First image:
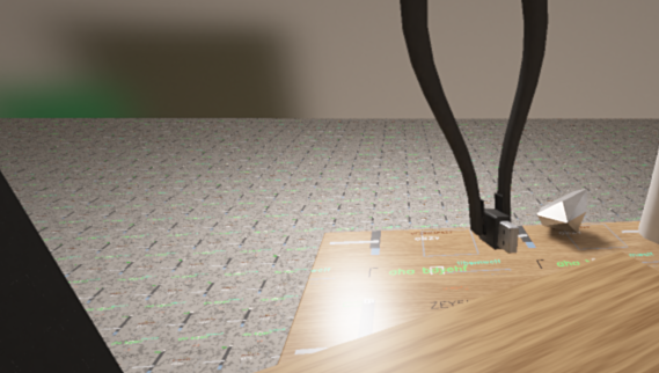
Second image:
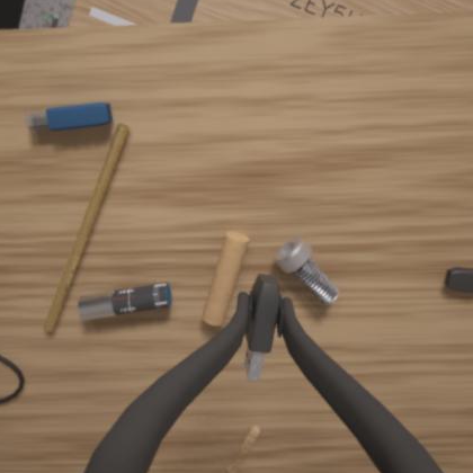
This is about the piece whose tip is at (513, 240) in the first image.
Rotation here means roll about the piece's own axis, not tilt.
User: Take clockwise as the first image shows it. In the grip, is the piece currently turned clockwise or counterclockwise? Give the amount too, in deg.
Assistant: 8.3° clockwise

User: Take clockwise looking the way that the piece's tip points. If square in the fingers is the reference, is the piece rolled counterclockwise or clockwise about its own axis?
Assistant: Counterclockwise

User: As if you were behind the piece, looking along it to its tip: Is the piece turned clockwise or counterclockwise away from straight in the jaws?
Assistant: Counterclockwise

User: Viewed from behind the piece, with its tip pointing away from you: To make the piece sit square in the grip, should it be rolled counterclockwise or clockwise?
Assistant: Clockwise

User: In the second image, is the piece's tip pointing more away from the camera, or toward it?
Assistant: Away
